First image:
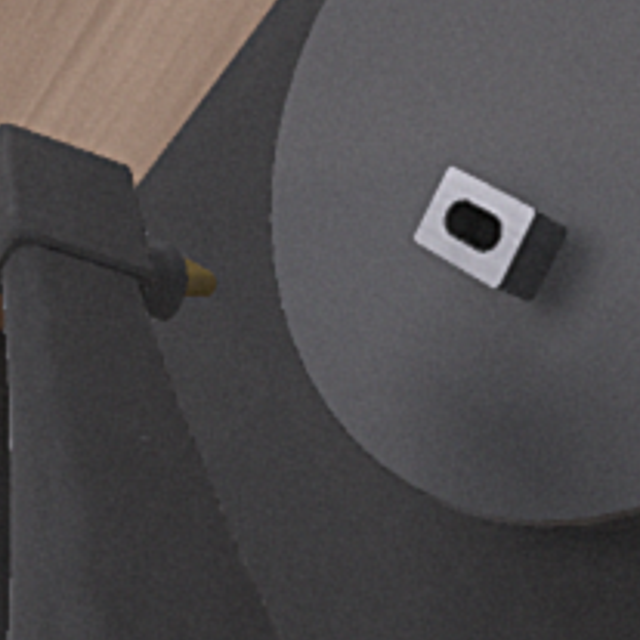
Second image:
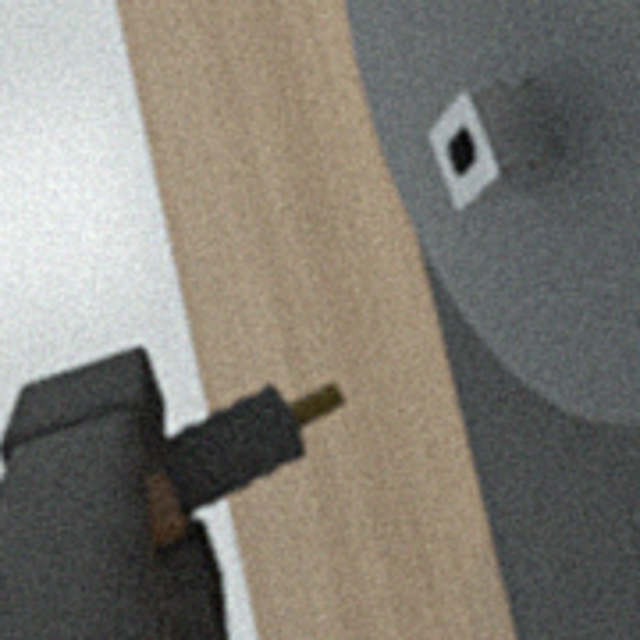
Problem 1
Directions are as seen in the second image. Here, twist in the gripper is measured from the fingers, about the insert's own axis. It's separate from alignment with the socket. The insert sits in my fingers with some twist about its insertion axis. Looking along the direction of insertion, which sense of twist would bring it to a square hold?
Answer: Clockwise
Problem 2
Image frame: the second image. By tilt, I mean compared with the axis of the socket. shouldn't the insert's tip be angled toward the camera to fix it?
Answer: yes
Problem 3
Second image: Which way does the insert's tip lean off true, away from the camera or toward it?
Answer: Away
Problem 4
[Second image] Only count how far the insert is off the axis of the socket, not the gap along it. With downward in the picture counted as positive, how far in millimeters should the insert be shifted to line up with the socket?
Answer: -22.7 mm
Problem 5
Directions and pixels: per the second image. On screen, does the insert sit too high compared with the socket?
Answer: No
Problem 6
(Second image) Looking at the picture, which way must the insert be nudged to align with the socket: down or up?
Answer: Up
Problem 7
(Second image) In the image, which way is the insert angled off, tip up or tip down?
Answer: Tip up
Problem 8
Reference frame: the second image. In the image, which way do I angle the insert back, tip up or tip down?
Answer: Tip down
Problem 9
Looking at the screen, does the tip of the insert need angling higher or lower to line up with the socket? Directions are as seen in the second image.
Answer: Lower
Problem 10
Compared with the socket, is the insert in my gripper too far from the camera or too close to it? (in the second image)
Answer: It's too far from the camera.
